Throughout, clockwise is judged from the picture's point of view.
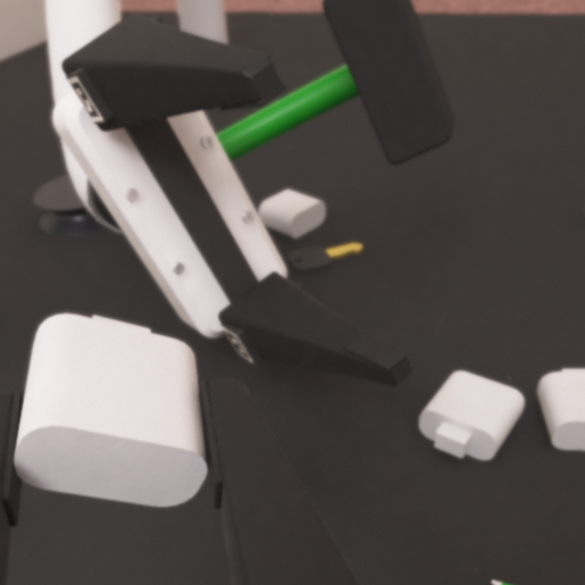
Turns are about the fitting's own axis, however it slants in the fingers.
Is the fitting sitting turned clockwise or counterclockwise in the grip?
clockwise
